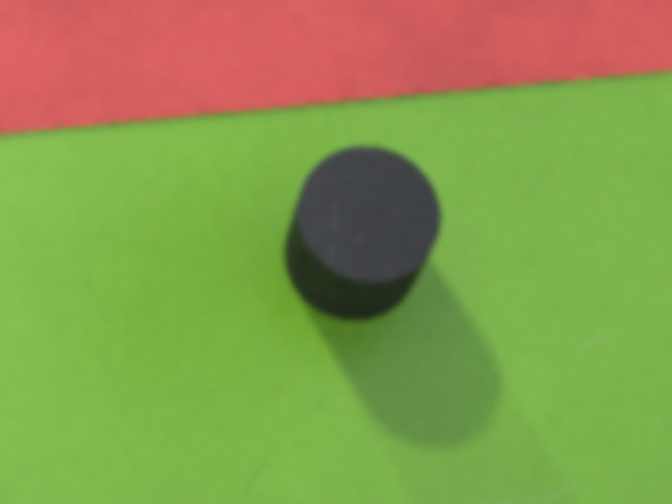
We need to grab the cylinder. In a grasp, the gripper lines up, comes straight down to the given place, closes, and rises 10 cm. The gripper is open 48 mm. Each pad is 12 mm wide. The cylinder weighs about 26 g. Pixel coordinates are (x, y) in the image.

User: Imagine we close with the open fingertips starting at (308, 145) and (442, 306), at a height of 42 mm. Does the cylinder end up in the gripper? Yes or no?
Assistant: No
